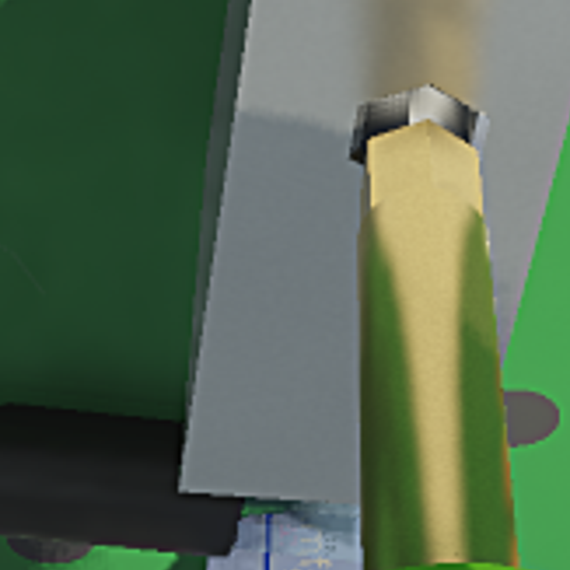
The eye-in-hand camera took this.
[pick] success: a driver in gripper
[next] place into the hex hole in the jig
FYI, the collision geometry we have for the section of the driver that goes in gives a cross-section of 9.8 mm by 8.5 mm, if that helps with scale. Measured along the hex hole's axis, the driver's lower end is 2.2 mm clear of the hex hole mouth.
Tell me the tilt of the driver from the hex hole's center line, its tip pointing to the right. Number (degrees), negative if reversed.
-1.5

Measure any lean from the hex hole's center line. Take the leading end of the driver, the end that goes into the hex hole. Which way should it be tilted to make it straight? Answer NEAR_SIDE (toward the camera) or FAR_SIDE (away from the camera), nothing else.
NEAR_SIDE

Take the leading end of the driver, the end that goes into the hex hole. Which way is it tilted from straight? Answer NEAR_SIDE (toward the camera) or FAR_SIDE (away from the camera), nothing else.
FAR_SIDE

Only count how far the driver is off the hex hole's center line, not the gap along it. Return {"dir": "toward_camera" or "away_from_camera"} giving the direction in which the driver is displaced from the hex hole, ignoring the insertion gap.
{"dir": "away_from_camera"}

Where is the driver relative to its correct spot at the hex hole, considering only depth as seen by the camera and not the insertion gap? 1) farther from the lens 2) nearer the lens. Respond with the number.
1
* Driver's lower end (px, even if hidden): [418, 167]
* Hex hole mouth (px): [418, 138]
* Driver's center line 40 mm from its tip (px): [437, 518]
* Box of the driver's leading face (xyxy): [369, 123, 467, 209]
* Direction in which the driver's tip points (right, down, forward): [-0.06, -0.45, 0.89]
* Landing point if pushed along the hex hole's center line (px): [418, 146]
